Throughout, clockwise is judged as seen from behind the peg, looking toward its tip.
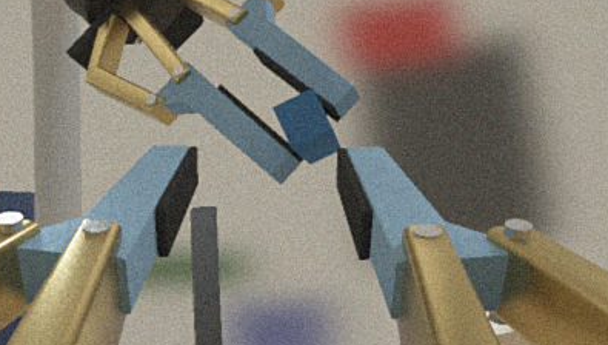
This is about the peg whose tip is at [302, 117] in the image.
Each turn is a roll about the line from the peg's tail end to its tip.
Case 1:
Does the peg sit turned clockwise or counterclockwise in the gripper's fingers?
counterclockwise
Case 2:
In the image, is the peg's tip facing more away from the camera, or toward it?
toward
